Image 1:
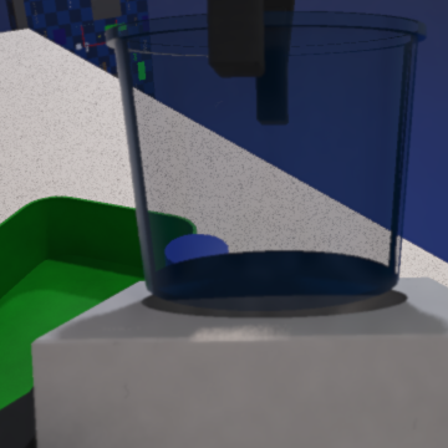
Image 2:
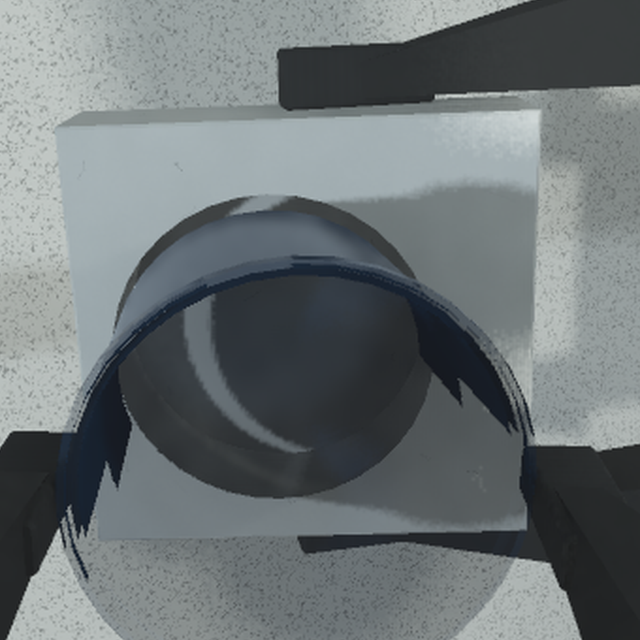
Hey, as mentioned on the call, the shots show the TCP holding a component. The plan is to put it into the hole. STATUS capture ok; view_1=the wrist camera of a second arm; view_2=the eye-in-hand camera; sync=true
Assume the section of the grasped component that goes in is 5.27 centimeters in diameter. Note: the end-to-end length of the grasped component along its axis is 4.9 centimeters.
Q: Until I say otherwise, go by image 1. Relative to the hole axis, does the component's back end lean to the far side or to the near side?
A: Near side
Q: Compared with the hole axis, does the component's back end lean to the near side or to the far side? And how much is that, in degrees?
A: 7 deg to the near side
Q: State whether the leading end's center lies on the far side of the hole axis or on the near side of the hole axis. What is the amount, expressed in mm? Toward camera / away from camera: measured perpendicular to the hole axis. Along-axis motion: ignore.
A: 0 mm
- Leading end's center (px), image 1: (272, 277)
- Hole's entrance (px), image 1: (274, 296)
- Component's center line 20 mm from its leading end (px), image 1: (270, 181)
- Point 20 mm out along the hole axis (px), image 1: (273, 200)
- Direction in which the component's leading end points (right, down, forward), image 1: [0.02, 0.97, 0.24]
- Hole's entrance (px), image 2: (273, 353)
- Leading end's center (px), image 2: (270, 364)
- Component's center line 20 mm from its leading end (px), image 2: (281, 408)
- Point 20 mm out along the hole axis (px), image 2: (268, 396)
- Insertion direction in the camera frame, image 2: [0.01, -0.32, 0.95]
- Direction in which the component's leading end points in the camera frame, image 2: [-0.10, -0.32, 0.94]
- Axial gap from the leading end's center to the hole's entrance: 4 mm
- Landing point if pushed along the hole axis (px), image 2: (271, 356)
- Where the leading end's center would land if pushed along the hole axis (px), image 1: (272, 296)
